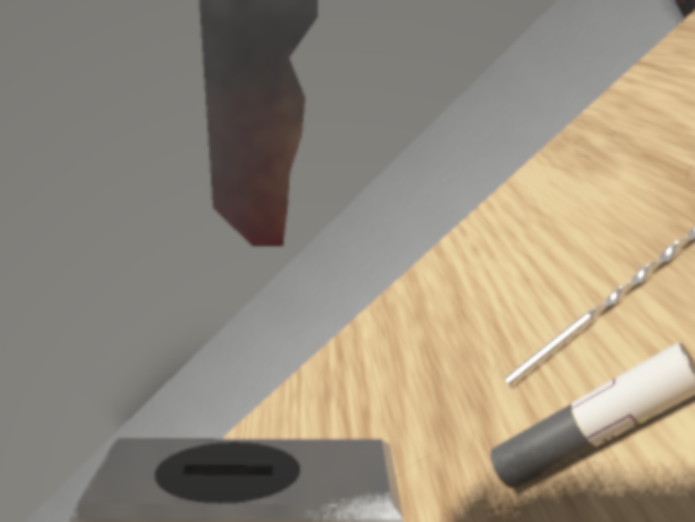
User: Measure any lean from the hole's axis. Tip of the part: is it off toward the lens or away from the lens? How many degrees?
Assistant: Away from the lens, 2°

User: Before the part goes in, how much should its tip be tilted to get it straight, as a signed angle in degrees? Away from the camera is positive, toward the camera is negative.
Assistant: -2°

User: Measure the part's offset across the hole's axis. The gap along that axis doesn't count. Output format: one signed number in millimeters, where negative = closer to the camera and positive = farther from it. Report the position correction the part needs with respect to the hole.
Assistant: 3.1

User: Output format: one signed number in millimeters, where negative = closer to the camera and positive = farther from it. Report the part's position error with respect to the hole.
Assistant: -3.1

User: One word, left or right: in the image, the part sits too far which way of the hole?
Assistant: right

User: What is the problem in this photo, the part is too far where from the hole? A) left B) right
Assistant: B

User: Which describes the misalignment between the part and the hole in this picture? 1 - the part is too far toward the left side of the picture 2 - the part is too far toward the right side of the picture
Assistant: 2
